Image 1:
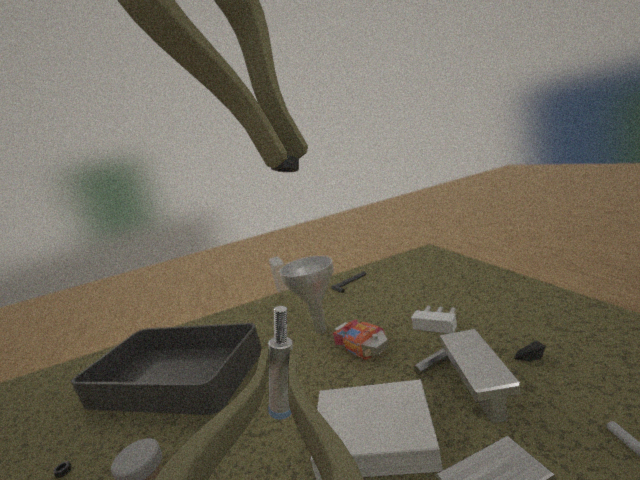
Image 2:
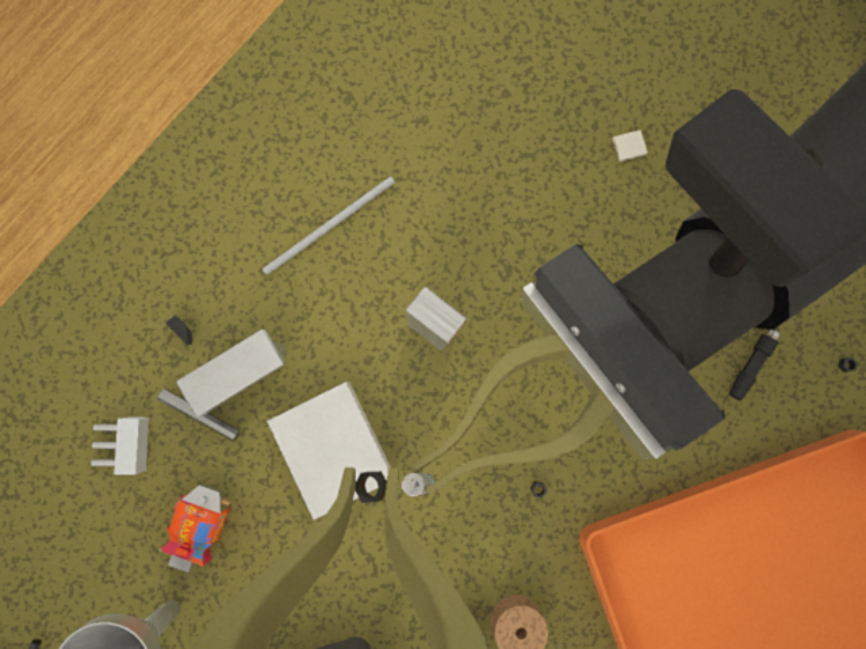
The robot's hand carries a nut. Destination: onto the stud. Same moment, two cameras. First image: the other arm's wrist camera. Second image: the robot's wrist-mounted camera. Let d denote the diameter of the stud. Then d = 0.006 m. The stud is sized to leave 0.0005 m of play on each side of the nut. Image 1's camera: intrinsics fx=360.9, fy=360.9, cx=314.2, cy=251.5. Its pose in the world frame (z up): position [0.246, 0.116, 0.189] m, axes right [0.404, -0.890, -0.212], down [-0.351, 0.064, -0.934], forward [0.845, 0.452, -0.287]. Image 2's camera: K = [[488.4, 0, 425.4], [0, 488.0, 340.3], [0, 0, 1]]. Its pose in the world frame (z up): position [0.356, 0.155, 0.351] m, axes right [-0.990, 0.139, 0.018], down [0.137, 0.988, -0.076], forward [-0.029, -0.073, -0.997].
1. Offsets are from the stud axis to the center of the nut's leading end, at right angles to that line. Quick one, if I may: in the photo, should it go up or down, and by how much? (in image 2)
Down, 0.9 mm
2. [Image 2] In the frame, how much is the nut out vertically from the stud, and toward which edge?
0.9 mm, toward the top edge
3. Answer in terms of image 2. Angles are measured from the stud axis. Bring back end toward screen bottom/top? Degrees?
Toward screen top, 5°
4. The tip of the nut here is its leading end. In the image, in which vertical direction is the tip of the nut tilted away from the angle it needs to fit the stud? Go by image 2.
Up
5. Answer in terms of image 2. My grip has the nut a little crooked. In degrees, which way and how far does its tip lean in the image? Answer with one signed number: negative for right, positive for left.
-11°
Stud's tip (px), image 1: (280, 308)
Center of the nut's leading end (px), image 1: (284, 170)
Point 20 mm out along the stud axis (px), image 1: (280, 265)
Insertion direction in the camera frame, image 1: [-0.03, 0.96, 0.27]
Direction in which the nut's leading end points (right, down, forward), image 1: [-0.05, 1.00, 0.06]
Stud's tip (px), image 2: (407, 485)
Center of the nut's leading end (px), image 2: (374, 485)
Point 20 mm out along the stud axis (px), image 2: (399, 486)
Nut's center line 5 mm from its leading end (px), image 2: (368, 487)
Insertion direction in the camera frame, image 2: [0.13, 0.26, 0.96]
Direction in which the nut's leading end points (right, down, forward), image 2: [0.32, 0.16, 0.93]
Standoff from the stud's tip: 59.7 mm
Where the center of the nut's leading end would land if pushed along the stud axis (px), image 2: (404, 483)
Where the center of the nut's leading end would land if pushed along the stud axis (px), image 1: (284, 307)
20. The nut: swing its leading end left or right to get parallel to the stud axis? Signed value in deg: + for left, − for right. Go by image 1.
-2
